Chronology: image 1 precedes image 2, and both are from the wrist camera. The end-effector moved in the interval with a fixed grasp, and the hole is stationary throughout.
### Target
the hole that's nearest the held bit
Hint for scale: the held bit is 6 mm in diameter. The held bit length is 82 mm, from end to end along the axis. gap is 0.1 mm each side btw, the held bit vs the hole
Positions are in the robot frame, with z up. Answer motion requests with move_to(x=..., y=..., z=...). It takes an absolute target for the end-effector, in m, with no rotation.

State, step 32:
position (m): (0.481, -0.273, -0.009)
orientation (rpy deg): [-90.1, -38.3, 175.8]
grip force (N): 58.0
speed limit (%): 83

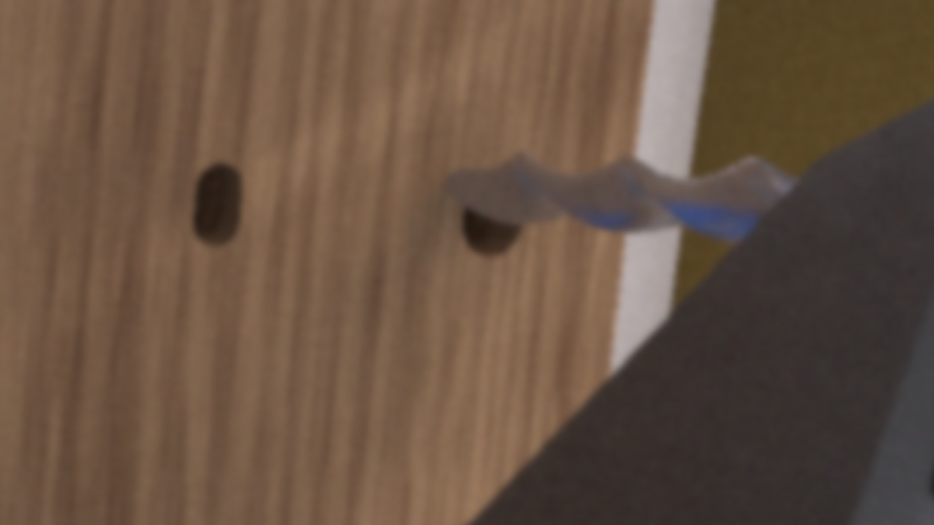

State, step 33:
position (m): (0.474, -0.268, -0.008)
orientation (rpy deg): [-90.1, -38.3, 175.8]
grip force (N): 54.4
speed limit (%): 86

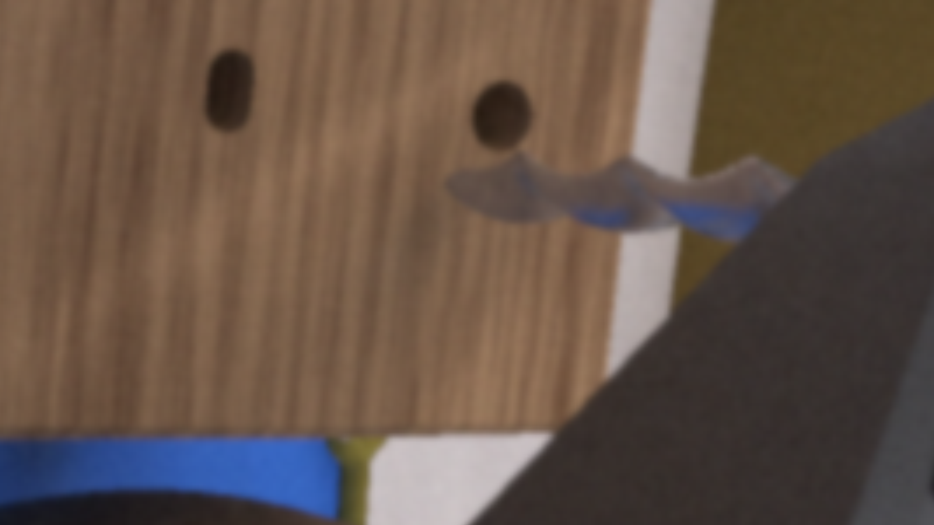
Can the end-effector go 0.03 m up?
move_to(x=0.474, y=-0.268, z=0.022)
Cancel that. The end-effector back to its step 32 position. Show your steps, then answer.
Now at (0.474, -0.268, -0.008)
Move by (0.007, -0.005, -0.001)
x: 0.474 + 0.007 = 0.481
y: -0.268 - 0.005 = -0.273
z: -0.008 - 0.001 = -0.009
Answer: move_to(x=0.481, y=-0.273, z=-0.009)
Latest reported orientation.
[-90.1, -38.3, 175.8]
